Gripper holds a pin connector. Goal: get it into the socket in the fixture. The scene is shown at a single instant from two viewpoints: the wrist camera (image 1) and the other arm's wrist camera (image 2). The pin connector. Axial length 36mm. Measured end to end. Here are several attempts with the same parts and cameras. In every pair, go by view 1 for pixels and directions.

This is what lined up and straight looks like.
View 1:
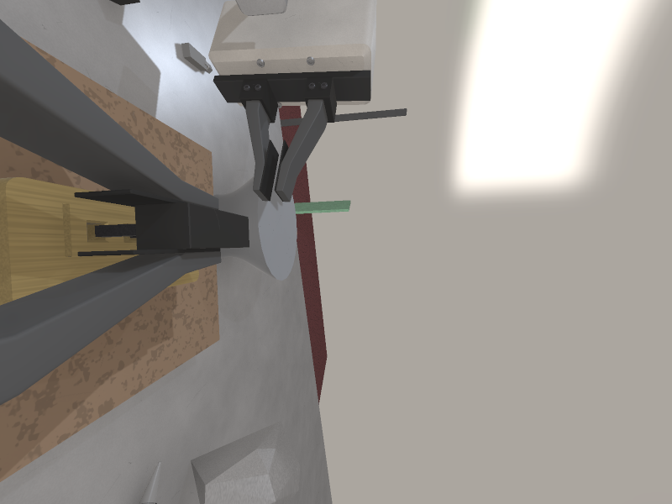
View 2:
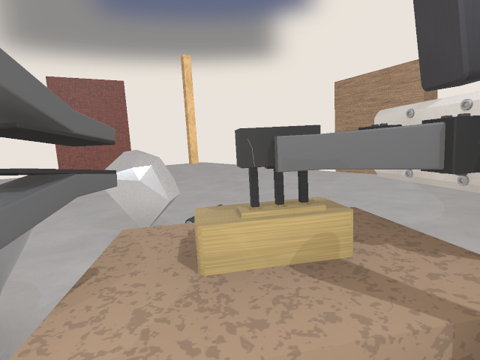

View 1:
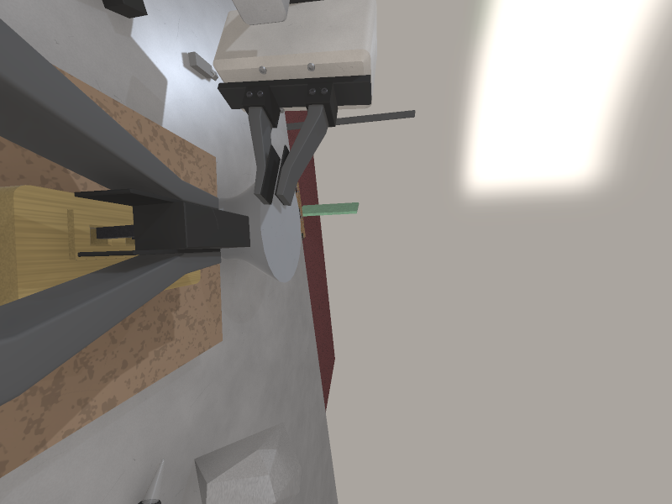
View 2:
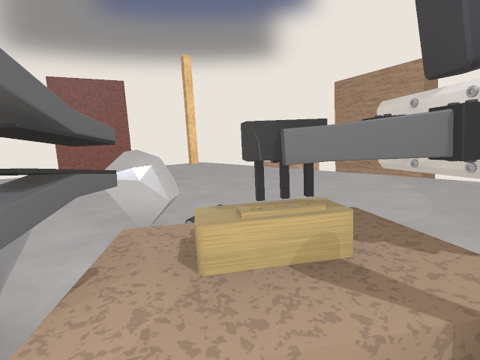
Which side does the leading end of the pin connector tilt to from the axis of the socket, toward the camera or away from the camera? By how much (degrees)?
0°

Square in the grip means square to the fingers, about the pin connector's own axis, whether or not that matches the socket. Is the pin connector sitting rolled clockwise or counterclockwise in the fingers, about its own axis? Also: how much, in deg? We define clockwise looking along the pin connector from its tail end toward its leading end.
0°

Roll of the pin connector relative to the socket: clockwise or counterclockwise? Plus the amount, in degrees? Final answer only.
Counterclockwise, 1°

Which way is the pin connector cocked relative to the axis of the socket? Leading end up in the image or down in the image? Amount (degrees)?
Down, 1°

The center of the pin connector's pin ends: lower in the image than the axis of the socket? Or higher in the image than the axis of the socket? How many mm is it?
Higher, 0.9 mm

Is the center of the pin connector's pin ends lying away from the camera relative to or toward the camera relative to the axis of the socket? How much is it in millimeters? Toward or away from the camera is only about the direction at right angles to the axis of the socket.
Toward, 2.5 mm
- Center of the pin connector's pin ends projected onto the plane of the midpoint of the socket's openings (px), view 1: (127, 235)
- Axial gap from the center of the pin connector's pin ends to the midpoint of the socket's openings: 3.7 mm

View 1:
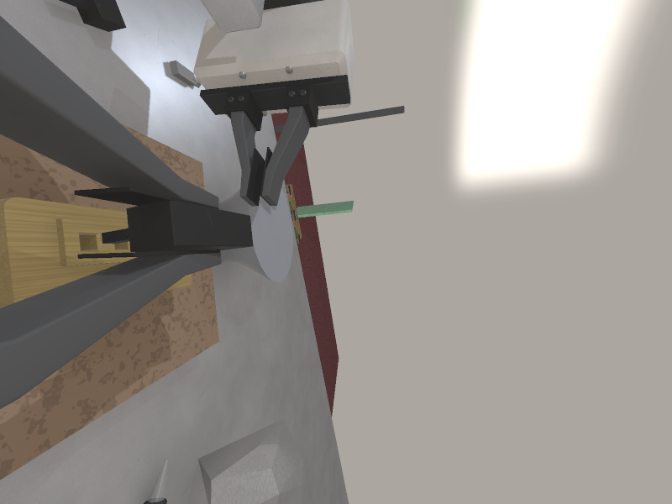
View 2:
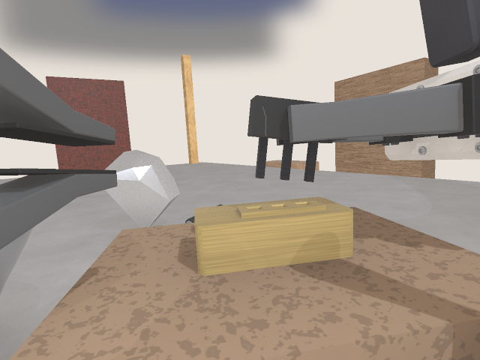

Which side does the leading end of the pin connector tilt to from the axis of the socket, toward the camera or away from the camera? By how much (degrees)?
Away, 8°

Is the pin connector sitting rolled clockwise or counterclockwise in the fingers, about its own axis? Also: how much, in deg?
Clockwise, 1°

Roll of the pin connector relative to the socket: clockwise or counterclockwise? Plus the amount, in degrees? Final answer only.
Clockwise, 1°

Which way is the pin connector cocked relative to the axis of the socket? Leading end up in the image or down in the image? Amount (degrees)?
Down, 2°

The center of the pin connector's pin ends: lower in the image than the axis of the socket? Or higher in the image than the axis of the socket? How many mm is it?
Higher, 0.4 mm

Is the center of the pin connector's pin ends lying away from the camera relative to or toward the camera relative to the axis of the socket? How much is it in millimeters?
Toward, 2.8 mm
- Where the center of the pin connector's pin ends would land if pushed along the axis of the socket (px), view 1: (115, 242)
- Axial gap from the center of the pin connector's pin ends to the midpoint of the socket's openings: 12.3 mm

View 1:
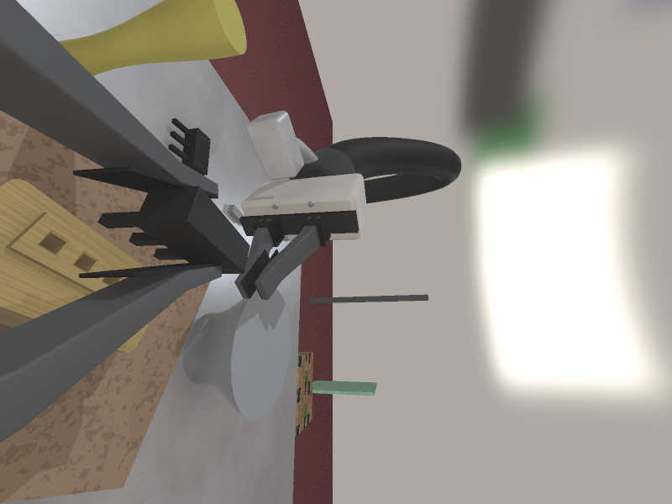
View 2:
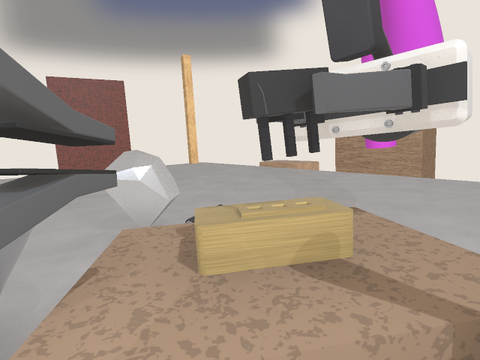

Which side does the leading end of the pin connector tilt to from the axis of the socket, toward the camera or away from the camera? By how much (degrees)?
Toward, 4°

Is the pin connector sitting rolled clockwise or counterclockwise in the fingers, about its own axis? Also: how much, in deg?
Clockwise, 29°

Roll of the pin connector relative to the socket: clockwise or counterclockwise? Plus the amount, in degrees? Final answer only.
Counterclockwise, 10°

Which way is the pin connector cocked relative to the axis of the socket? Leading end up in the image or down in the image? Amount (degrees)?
Up, 2°

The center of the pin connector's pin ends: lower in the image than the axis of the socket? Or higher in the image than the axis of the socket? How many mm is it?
Higher, 7.4 mm
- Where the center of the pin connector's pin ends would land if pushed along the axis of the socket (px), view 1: (84, 243)
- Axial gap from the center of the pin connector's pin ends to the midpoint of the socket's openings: 23.5 mm
